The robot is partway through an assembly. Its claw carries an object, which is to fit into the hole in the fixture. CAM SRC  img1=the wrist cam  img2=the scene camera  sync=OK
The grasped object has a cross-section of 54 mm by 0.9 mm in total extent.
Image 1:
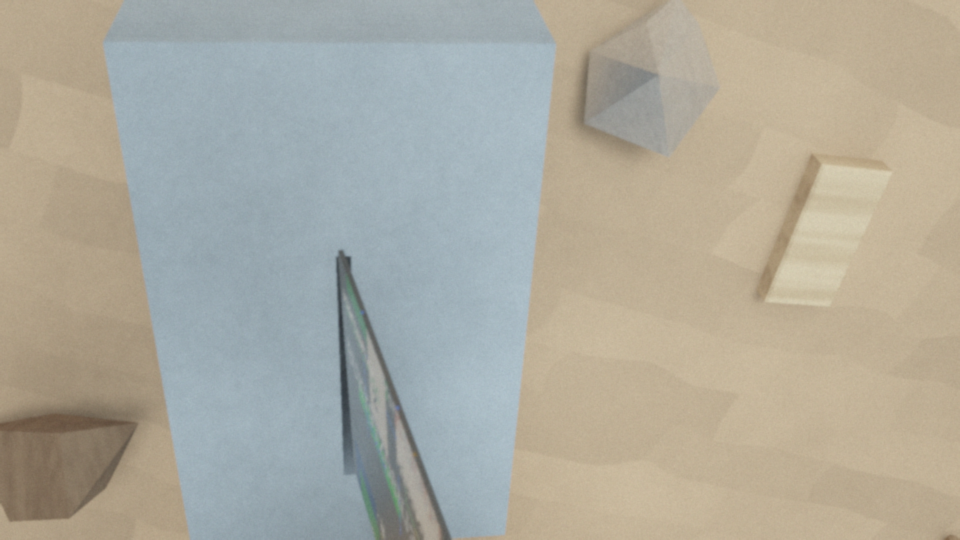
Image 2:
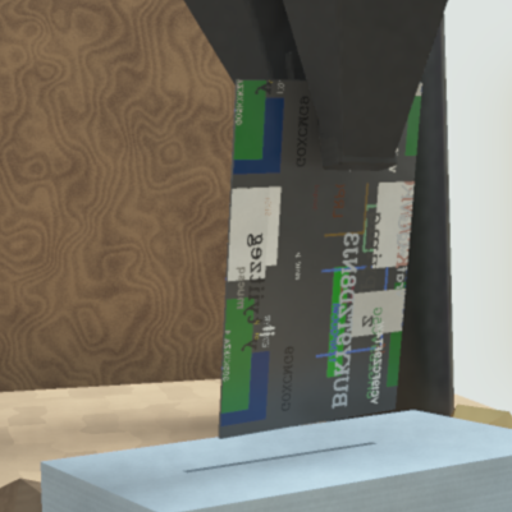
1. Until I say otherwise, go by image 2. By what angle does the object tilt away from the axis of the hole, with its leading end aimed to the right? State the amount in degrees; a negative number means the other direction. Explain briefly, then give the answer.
Leading end at [310, 423]
50 mm back along its center line: [323, 229]
If it were straight, that would be at [305, 225]
The difference has a component of 17.6 px to the right
At about 4.05 px/mm, that's 17.6 / 4.05 = 4.3 mm
Its back end leans asin(4.3 / 50) = 5° that way, so its leading end points to the left
Final answer: -5
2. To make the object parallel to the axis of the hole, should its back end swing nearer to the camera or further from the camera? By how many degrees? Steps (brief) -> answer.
If it were straight, the object would be seen about 80° from end-on
It's seen about 71° from end-on
Its back end leans 80 - 71 = 9° nearer to the camera, so its leading end points further from the camera
Final answer: 9 degrees further
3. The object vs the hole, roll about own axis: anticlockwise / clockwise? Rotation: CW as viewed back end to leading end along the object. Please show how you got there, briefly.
Across its leading end, its midline runs from [223, 438] to [390, 409]
Matched to the hole, that would run from [221, 437] to [392, 410]
So it's rolled about 2° anticlockwise
Final answer: Anticlockwise
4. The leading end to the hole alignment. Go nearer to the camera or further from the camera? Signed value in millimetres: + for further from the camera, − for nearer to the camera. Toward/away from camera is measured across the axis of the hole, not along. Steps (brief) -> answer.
Image 2: leading end at [310, 423], hole at [284, 456]
Image 1: leading end at [349, 369], hole at [347, 374]
Let g be the gap along the axis, d the offset away from image 2's camera, and s the offset to the right in image 2
s ≈ 6.9 mm
In image 2 it looks 8.2 mm out along the axis: 0.98 g + 0.2 d = 8.2
In image 1 it looks 0.4 mm across the axis (right is positive): -0.85 d + 0.53 s = 0.4
Solving: g = 7.6 mm, d = 3.8 mm
Final answer: -3.8
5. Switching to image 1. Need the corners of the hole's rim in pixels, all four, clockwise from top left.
[335, 256], [351, 255], [356, 474], [343, 475]
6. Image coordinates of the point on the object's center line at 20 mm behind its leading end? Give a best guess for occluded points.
[374, 445]
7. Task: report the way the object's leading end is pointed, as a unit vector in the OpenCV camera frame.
[-0.32, -0.56, 0.76]
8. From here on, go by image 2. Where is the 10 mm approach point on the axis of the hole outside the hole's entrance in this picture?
[283, 417]
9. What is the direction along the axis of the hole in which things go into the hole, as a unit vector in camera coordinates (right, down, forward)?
[0.03, 1.00, 0.05]
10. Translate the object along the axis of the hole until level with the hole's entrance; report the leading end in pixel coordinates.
[311, 452]
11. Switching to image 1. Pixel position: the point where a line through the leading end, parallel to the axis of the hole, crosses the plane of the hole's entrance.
[348, 343]
